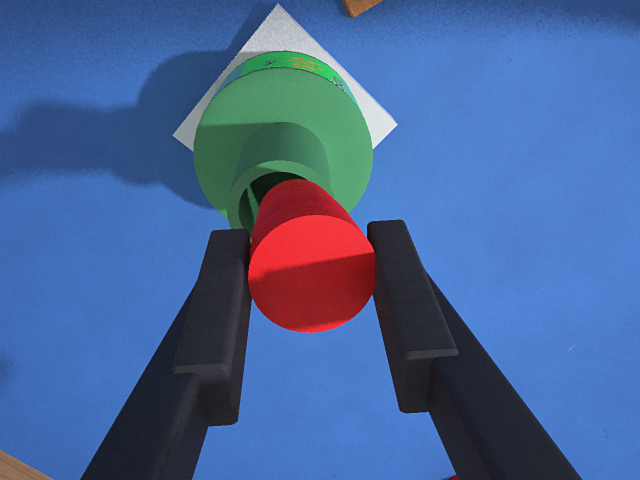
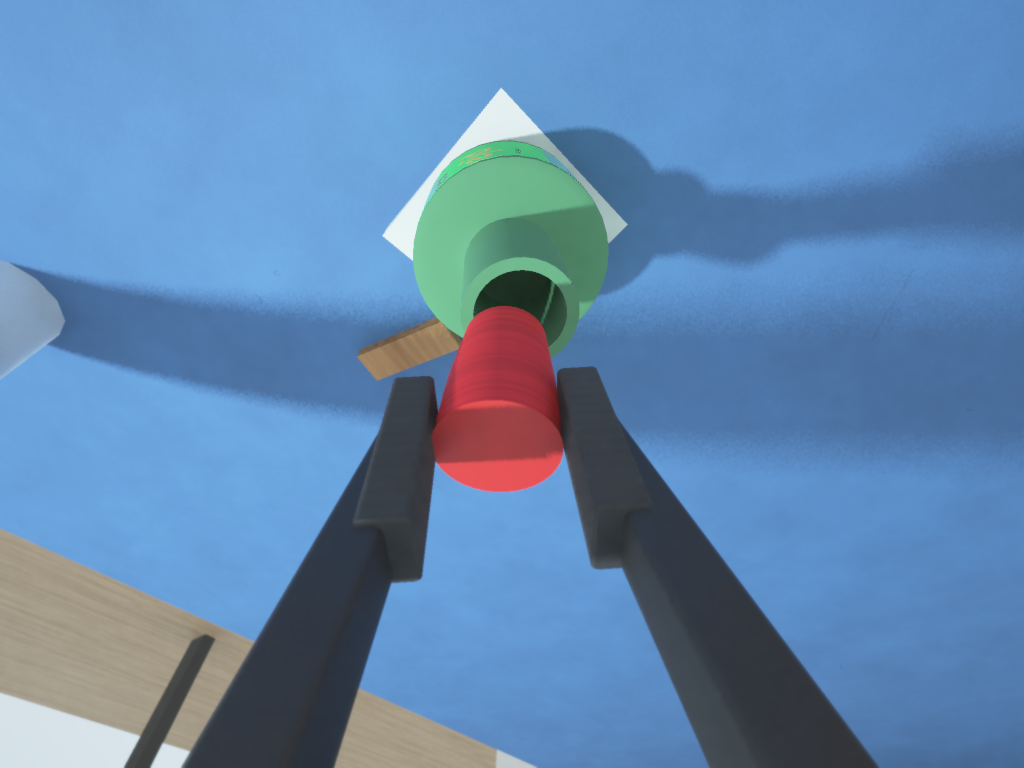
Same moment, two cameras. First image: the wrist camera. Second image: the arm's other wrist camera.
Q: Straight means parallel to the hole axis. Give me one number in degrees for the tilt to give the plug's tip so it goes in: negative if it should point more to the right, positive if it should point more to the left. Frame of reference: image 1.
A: -5°
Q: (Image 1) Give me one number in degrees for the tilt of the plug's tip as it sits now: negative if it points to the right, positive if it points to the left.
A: +5°
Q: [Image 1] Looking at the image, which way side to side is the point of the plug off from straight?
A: Left
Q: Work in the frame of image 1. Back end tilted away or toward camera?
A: toward
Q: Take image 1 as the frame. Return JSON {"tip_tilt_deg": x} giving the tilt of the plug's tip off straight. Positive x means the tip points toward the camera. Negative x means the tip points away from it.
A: {"tip_tilt_deg": -8}
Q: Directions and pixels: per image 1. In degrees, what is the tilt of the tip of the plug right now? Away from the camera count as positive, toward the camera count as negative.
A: +8°
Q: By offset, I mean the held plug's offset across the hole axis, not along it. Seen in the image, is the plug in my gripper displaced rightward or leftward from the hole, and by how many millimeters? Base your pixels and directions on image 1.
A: Rightward, 4 mm
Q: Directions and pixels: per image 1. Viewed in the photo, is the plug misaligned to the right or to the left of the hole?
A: Right
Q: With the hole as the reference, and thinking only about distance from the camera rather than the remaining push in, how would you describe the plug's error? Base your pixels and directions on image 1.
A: Closer to the camera than the target
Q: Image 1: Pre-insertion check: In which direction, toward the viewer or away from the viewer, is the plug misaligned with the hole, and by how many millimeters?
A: Toward the viewer, 3 mm
